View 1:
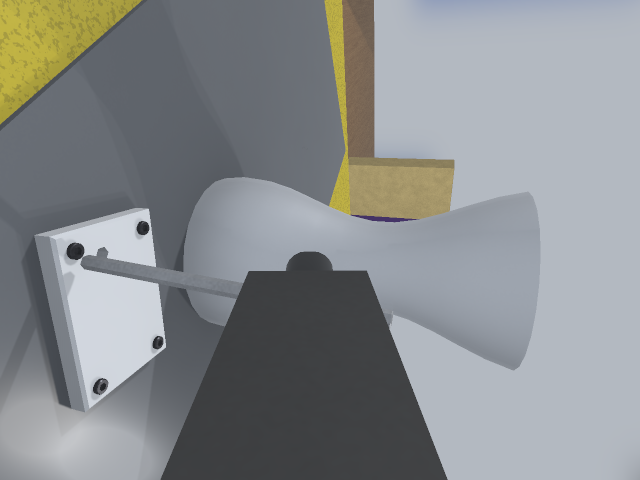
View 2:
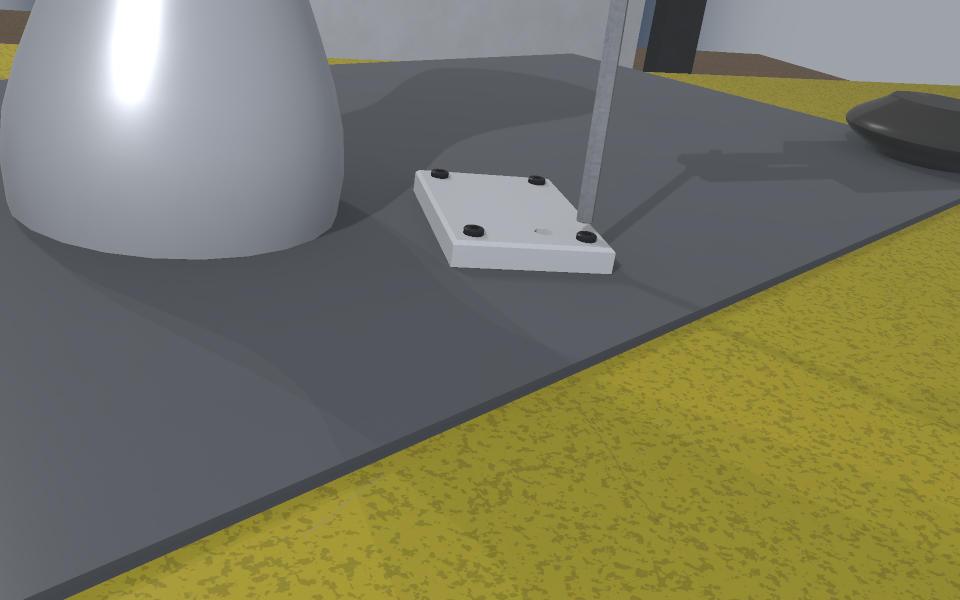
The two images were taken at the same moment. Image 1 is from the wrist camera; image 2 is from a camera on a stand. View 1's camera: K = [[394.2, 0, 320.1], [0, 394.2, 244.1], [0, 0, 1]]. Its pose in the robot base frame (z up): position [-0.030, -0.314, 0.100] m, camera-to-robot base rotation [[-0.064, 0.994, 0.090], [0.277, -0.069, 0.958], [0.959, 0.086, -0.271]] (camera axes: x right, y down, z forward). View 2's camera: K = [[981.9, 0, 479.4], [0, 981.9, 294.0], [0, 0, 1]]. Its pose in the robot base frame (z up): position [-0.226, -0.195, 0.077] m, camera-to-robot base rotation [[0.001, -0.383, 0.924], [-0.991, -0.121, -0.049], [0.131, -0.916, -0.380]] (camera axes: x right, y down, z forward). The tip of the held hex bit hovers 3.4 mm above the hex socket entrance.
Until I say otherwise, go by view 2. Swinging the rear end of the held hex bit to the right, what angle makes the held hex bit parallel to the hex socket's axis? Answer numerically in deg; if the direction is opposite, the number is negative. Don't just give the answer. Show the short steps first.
Tip at [584, 221]
30 mm back along its center line: [605, 90]
If it were straight, that would be at [608, 92]
The difference has a component of 2.8 px to the left
At about 4.57 px/mm, that's 2.8 / 4.57 = 0.6 mm
Its rear end leans asin(0.6 / 30) = 1° that way, so its tip points to the right
So: 1

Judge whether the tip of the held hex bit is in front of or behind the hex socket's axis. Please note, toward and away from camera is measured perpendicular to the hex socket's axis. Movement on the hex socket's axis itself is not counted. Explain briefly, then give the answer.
View 2: tip at [584, 221], hex socket at [543, 231]
View 1: tip at [85, 261], hex socket at [102, 254]
Let g be the gap along the axis, d the offset away from view 2's camera, and s the offset to the right in view 2
s ≈ 8.8 mm
In view 2 it looks 3.8 mm out along the axis: 0.95 g + 0.31 d - 0.01 s = 3.8
In view 1 it looks 2.6 mm across the axis (down is positive): 1.0 d + 0.05 s = 2.6
Solving: g = 3.4 mm, d = 2.2 mm
So: Behind

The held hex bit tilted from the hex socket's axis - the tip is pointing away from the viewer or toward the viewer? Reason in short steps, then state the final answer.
Tip at [584, 221]
30 mm back along its center line: [605, 90]
If it were straight, that would be at [608, 92]
The difference has a component of 1.3 px away from the viewer
At about 0.79 px/mm, that's 1.3 / 0.79 = 1.6 mm
Its rear end leans asin(1.6 / 30) = 3° that way, so its tip points toward the viewer
So: Toward

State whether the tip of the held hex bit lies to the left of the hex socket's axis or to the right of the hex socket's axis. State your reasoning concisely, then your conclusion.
Tip at [584, 221], hex socket at [543, 231]
Gap along the axis ≈ 3.4 mm
Pushed straight in, it lands at [582, 235]
Its miss has a component of 38.3 px to the right
Scale that way ≈ 4.34 px/mm
Offset = 38.3 / 4.34 = 8.8 mm
So: Right
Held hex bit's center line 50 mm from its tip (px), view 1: [251, 293]
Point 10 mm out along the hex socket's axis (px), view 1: [130, 257]
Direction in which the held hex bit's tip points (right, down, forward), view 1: [-0.96, -0.14, 0.25]
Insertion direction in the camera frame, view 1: [-0.96, -0.09, 0.27]
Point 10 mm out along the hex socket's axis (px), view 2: [550, 190]
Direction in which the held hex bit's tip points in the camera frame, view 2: [-0.12, 0.94, 0.33]
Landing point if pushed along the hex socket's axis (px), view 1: [76, 260]

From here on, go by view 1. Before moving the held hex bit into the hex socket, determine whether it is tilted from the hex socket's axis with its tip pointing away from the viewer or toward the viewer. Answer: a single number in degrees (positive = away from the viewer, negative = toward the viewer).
-1
